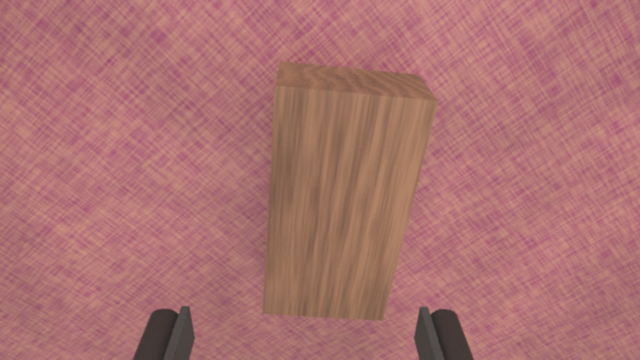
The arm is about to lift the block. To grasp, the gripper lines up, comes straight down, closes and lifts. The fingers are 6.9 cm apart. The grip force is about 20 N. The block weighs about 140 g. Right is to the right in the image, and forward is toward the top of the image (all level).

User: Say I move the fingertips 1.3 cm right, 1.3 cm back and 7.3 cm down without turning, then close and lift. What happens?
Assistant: It's held firmly, and lifts cleanly.

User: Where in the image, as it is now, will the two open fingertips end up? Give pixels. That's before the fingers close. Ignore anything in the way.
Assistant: (261, 217) and (408, 219)
